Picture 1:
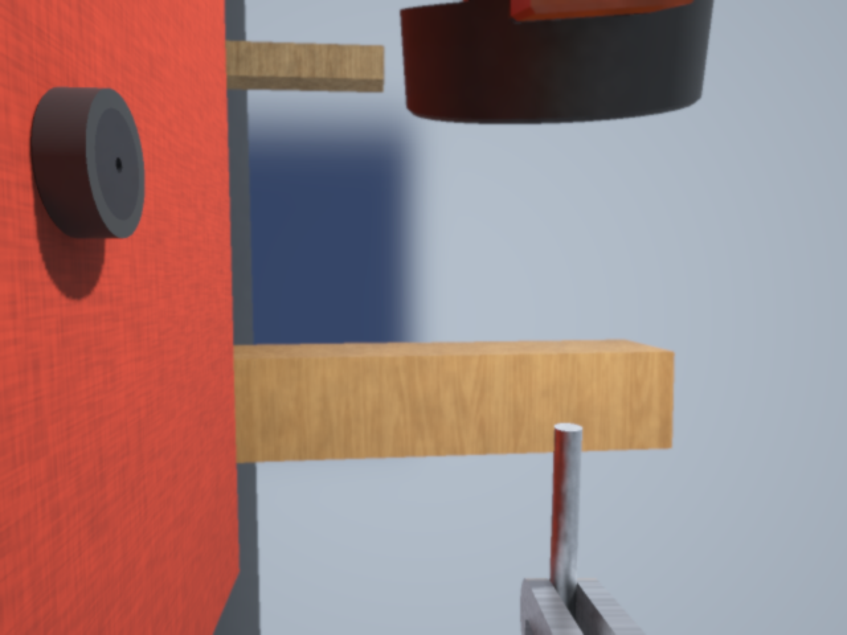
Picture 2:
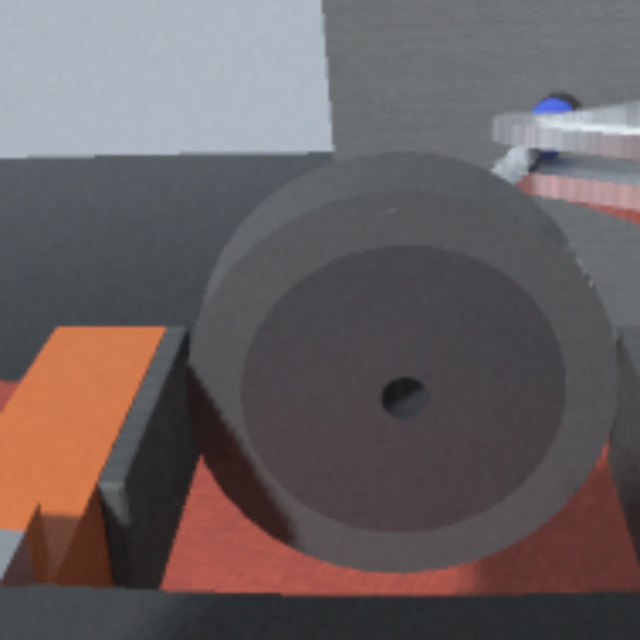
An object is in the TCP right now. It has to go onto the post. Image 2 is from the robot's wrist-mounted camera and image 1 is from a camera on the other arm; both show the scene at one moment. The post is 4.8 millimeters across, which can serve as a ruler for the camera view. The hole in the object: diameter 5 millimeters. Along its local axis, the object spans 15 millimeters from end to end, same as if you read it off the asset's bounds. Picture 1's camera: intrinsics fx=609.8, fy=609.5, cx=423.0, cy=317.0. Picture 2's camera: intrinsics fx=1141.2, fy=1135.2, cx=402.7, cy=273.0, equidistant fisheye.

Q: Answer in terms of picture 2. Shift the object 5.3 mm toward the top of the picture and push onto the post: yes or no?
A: No. Tilt the object's tail end 18 degrees to the left and 4 degrees toward the top of the picture, pivoting on its leading end. Then make that move, and slide it straight on.
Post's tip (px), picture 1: [568, 427]
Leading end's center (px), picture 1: [547, 103]
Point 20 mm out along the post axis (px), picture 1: [572, 314]
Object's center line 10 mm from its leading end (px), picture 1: [549, 37]
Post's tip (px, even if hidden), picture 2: [489, 193]
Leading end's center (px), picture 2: [398, 338]
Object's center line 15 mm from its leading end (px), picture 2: [404, 397]
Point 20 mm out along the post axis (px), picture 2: [462, 223]
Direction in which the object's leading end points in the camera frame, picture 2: [-0.05, -0.37, 0.93]
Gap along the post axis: 55.0 mm
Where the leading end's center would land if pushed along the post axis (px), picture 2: [490, 224]
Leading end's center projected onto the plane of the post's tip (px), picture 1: [538, 427]
